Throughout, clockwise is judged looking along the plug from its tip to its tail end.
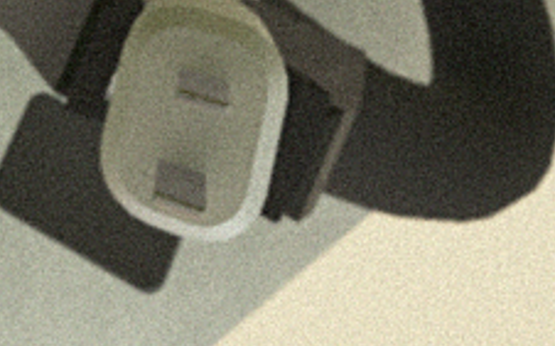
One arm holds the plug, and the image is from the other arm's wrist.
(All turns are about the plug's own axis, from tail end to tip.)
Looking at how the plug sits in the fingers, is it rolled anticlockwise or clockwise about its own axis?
anticlockwise
